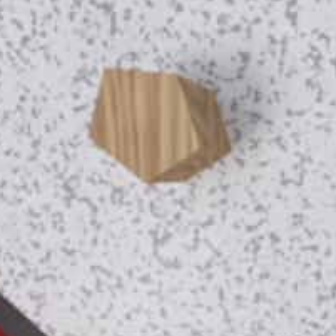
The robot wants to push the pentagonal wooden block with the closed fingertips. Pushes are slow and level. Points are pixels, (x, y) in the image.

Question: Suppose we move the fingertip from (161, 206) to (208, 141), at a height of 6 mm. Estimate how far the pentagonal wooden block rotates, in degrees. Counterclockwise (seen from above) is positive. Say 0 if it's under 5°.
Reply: 47
